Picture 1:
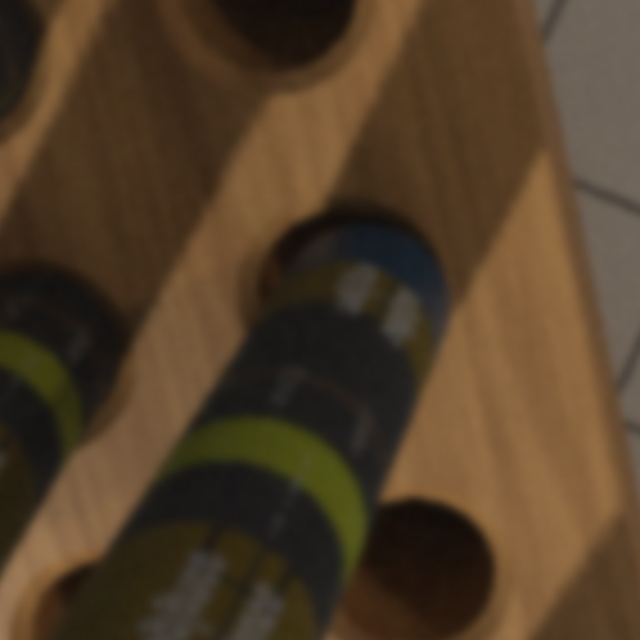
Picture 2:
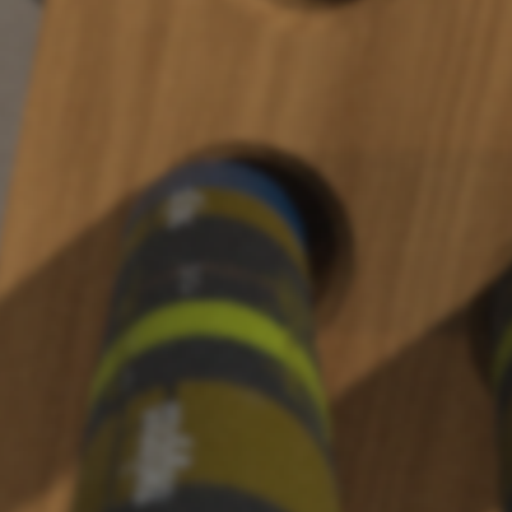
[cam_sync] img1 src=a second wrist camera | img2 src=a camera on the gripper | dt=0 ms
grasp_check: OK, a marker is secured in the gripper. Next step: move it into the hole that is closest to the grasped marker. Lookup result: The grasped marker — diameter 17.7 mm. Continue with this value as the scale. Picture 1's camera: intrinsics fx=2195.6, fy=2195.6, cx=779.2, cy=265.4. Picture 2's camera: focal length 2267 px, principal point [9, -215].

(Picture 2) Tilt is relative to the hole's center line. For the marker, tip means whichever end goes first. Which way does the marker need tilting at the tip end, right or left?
Right

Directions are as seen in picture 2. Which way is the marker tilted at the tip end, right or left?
Left

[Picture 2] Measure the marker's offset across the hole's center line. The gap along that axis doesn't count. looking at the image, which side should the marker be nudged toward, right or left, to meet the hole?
right

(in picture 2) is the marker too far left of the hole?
yes

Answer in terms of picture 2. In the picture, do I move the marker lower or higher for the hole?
Move it lower in the picture.

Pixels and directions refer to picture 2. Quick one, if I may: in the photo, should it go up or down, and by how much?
Down, 1.0 mm

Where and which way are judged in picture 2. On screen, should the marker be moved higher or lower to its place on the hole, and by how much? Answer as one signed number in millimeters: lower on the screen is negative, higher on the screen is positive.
-1.0 mm
